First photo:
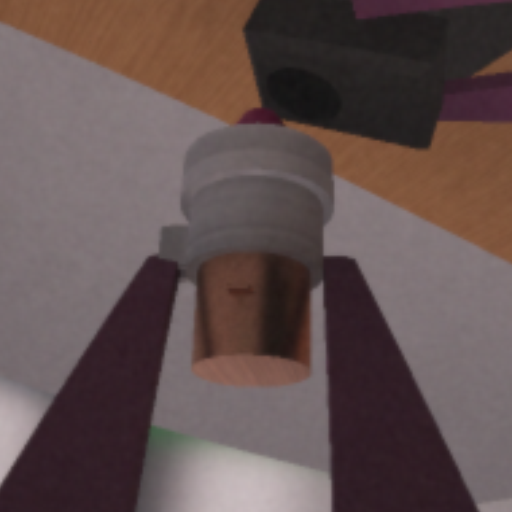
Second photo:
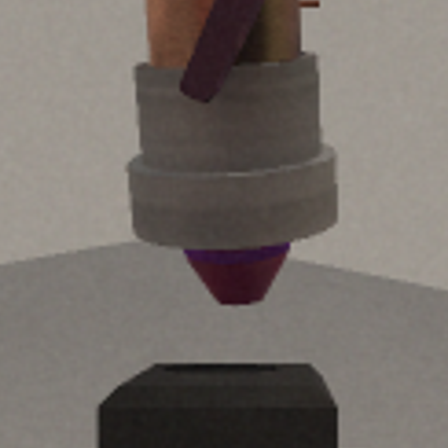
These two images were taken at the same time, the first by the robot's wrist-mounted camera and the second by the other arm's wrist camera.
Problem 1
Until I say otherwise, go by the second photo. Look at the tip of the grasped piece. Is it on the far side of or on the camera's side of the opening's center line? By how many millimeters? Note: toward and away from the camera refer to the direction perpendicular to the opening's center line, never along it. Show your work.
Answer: The second photo: leading end at (240, 297), opening at (221, 368)
The first photo: leading end at (260, 118), opening at (303, 95)
Let g be the gap along the axis, d the offset away from the second photo's camera, and s the offset to the right in the second photo
s ≈ 2.9 mm
In the second photo it looks 10.8 mm out along the axis: 1.0 g + 0.08 d = 10.8
In the first photo it looks -6.3 mm across the axis (right is positive): -0.91 d - 0.41 s = -6.3
Solving: g = 10.4 mm, d = 5.6 mm
Answer: Far side, 5.6 mm
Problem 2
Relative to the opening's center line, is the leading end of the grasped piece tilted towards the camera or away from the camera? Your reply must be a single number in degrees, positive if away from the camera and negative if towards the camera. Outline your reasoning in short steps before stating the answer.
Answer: If it were straight, the grasped piece would be seen about 90° from end-on
It's seen about 71° from end-on
Its tail end leans 90 - 71 = 19° towards the camera, so its leading end points away from the camera
Answer: 19
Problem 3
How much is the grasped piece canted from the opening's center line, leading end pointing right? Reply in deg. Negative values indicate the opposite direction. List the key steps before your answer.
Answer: Leading end at (240, 297)
30 mm back along its center line: (228, 102)
If it were straight, that would be at (240, 103)
The difference has a component of 12.0 px left
At about 6.77 px/mm, that's 12.0 / 6.77 = 1.8 mm
Its tail end leans asin(1.8 / 30) = 3° that way, so its leading end points right
Answer: 3
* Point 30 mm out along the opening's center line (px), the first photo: (254, 206)
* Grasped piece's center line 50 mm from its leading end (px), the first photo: (252, 345)
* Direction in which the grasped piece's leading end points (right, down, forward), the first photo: [0.01, -0.91, 0.40]
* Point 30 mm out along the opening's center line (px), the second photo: (220, 165)
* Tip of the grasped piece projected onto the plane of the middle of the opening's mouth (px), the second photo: (240, 365)
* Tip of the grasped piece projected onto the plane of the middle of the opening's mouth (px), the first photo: (277, 82)
